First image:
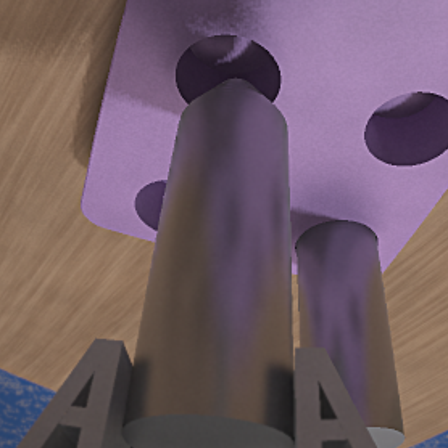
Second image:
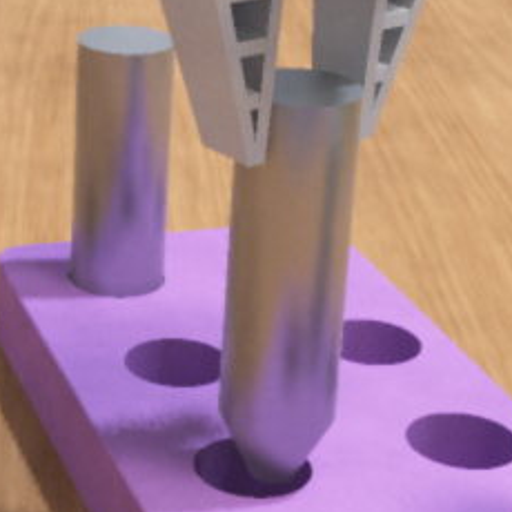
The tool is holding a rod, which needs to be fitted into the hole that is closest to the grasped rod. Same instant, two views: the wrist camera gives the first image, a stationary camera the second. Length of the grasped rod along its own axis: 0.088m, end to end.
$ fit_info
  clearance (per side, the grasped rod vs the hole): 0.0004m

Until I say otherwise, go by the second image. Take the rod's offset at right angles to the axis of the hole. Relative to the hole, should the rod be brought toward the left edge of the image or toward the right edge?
It should be brought toward the left edge.
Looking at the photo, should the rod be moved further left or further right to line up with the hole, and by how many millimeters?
Further left, 4.2 mm
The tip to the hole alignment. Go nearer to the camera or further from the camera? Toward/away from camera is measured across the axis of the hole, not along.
Further
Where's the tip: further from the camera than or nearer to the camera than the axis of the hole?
Nearer
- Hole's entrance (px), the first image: (227, 80)
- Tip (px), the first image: (236, 93)
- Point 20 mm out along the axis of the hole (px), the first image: (221, 133)
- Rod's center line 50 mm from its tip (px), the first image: (222, 254)
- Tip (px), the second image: (272, 471)
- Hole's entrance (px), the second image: (252, 466)
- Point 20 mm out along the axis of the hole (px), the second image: (258, 384)
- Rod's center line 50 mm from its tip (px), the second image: (287, 259)
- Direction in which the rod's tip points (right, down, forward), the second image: [-0.04, 0.94, 0.33]
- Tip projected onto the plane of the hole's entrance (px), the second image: (272, 472)
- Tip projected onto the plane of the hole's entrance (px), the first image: (236, 93)
